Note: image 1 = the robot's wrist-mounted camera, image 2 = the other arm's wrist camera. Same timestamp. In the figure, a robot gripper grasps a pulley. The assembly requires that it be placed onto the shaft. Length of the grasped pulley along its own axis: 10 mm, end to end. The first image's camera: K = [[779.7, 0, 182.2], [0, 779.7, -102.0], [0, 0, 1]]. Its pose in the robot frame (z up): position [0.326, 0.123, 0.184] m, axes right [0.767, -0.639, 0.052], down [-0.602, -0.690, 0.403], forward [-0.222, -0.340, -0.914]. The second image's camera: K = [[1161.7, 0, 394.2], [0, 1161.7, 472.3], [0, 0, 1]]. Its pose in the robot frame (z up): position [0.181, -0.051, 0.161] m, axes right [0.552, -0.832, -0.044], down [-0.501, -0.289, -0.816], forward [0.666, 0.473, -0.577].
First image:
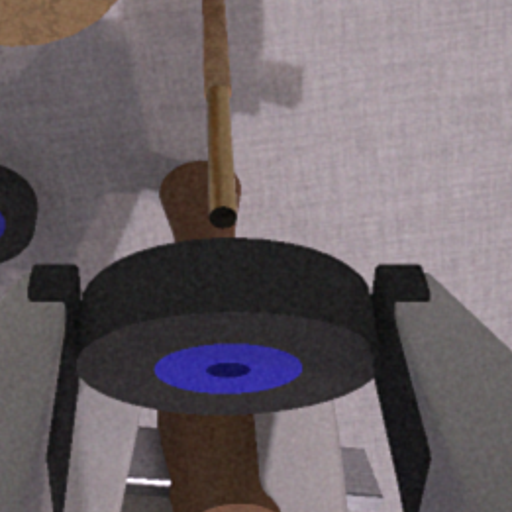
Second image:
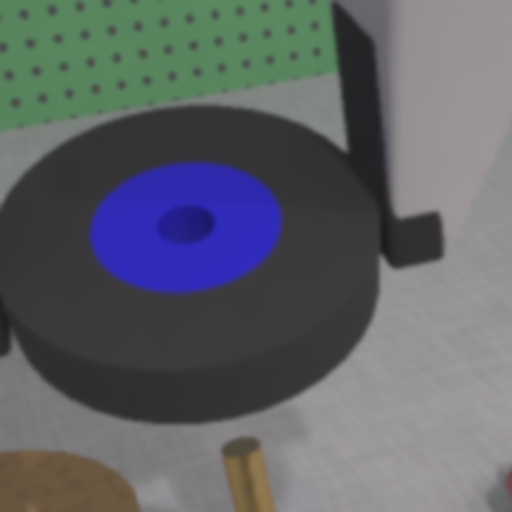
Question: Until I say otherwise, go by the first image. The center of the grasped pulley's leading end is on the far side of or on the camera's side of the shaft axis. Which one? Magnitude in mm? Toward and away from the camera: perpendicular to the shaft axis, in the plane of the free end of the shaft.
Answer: camera's side, 3.4 mm

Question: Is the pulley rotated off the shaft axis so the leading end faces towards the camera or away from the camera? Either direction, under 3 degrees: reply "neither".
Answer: towards

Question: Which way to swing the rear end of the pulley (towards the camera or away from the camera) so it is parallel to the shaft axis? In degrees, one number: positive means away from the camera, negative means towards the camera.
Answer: -22

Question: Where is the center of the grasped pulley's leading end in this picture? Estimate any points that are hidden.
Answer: (225, 298)

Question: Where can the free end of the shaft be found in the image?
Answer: (223, 217)

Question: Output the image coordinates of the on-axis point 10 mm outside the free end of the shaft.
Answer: (225, 262)

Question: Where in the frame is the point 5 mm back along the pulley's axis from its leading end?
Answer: (226, 335)

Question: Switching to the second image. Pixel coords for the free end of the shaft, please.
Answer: (240, 447)

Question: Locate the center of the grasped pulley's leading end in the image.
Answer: (197, 287)

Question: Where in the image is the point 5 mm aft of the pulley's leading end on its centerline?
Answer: (191, 255)

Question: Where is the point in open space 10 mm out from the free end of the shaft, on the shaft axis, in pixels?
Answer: (223, 375)

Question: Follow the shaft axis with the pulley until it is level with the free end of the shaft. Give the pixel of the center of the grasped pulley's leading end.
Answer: (233, 435)

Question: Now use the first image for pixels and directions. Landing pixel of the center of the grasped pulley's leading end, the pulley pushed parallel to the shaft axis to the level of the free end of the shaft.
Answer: (221, 202)
